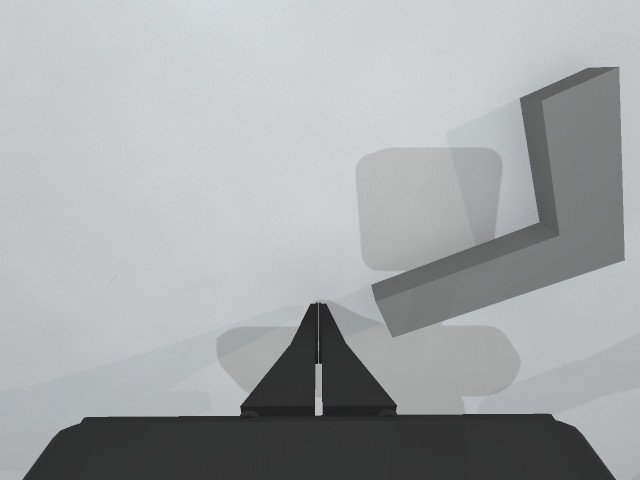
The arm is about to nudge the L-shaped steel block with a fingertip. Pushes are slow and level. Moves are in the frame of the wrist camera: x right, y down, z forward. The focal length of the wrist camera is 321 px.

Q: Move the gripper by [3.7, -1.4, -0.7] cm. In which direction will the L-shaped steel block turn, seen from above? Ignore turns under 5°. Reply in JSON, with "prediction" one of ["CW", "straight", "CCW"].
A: {"prediction": "straight"}
